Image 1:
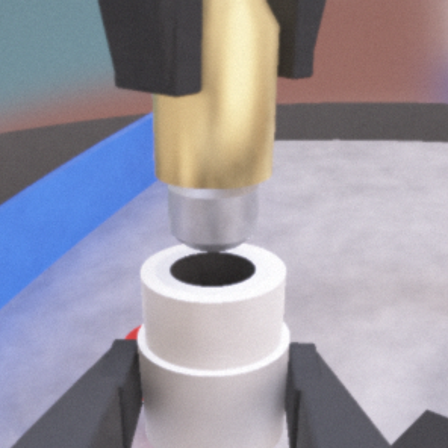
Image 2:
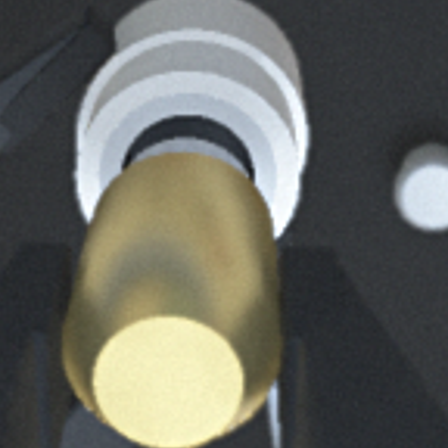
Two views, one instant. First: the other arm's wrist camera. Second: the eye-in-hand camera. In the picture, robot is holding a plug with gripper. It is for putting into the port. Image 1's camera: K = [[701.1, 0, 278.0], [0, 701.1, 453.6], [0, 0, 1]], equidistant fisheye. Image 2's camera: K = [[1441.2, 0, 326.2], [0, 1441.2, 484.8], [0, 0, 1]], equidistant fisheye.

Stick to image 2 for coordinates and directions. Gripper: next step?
It's lined up and straight, so push it straight in.

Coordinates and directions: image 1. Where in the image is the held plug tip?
[213, 239]

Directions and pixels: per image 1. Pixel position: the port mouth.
[213, 268]

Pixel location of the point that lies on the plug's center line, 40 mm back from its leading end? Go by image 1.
[215, 33]

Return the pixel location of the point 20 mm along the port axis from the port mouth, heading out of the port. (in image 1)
[213, 172]

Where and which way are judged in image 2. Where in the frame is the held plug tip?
[186, 195]

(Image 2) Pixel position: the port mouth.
[187, 177]

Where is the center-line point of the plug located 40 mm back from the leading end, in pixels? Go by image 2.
[172, 342]

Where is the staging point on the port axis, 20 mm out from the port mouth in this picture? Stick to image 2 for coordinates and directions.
[181, 238]

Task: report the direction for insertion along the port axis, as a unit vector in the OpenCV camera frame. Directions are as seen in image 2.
[-0.05, -0.54, 0.84]

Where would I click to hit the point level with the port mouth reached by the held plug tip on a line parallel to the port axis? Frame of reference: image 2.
[188, 178]

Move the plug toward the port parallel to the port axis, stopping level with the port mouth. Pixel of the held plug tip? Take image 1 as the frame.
[213, 268]
